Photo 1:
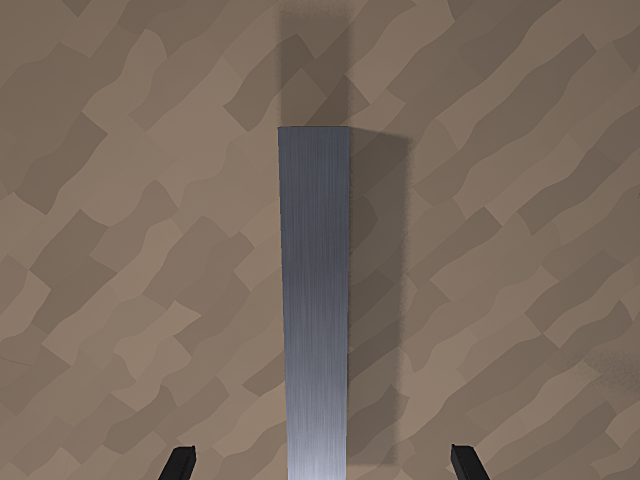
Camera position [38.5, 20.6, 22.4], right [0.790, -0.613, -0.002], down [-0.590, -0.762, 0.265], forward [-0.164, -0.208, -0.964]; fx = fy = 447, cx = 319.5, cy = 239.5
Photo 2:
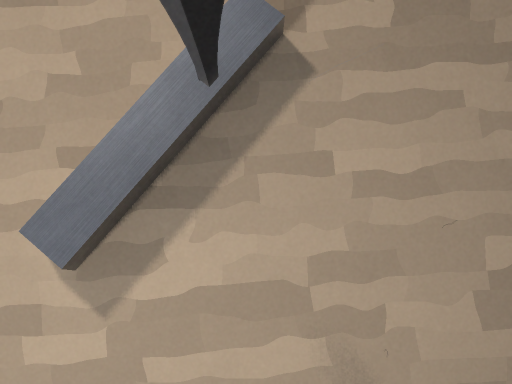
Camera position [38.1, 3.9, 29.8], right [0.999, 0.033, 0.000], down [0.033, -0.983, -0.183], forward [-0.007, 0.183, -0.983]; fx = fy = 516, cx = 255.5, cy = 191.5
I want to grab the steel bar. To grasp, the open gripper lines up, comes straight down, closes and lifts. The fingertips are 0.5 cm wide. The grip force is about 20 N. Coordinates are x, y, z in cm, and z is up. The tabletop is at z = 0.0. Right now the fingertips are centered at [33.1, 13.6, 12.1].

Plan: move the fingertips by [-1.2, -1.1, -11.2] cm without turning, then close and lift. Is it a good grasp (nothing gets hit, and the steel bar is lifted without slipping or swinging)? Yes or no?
Yes

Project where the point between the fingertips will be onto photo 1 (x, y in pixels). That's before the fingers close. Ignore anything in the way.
[316, 323]

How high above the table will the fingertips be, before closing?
0.9 cm
